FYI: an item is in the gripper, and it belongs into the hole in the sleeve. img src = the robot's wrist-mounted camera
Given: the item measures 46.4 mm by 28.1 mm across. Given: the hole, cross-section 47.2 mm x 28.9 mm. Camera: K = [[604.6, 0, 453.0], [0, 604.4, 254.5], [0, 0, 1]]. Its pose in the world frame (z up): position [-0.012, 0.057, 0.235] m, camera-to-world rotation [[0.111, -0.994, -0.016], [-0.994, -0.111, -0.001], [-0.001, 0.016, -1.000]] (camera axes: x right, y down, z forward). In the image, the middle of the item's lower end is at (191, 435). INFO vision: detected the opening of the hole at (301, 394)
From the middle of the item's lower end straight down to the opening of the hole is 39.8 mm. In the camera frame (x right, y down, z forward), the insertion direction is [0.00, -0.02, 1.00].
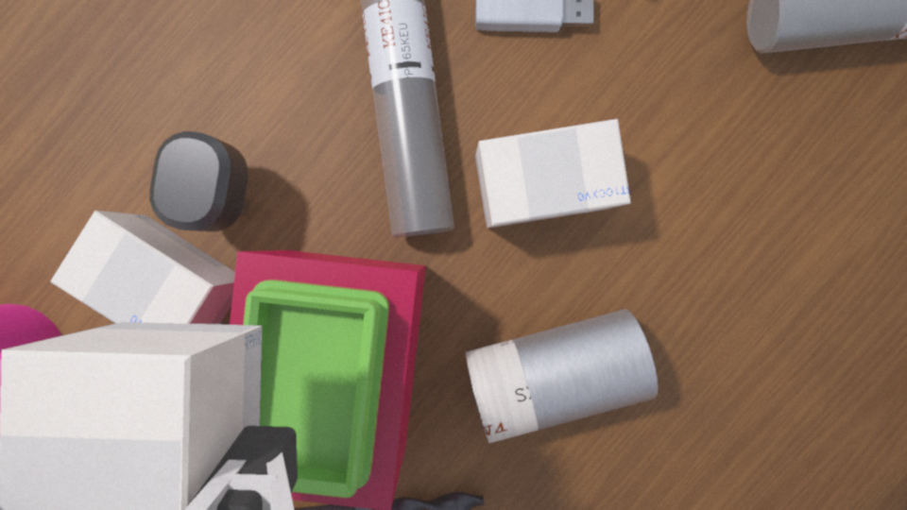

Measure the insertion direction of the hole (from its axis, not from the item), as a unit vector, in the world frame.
[0.00, 0.00, -1.00]

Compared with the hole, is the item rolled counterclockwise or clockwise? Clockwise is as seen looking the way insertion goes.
counterclockwise

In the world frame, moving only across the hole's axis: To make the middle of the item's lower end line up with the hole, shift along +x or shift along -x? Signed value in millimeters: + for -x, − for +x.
0.0

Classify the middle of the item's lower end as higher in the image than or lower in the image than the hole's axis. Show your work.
Leading end at (191, 435), hole at (301, 394)
Gap along the axis ≈ 39.8 mm
Pushed straight in, it lands at (255, 389)
Its miss has a component of 5.0 px toward the top of the picture
Scale that way ≈ 3.67 px/mm
Offset = 5.0 / 3.67 = 1.4 mm
Answer: higher

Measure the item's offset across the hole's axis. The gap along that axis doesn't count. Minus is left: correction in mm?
12.4 mm

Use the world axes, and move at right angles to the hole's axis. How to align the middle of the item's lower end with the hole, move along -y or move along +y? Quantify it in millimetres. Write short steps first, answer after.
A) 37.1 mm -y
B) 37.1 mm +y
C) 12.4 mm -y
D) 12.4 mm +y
Move right ≈ 12.4 mm, along [0.11, -0.99, 0.00]
Move toward the bottom of the picture ≈ 1.4 mm, along [-0.99, -0.11, 0.00]
y: 12.4 × -0.99 + 1.4 × -0.11 = -12.4 mm
Answer: C

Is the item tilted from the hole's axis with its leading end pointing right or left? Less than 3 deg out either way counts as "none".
none

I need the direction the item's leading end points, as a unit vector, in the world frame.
[0.00, 0.00, -1.00]

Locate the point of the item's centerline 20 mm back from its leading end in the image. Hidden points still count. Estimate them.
(141, 472)

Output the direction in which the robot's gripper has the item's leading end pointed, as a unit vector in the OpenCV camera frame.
[0.00, -0.02, 1.00]

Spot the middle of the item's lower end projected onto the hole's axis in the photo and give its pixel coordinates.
(252, 442)

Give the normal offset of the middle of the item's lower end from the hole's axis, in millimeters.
12.5 mm
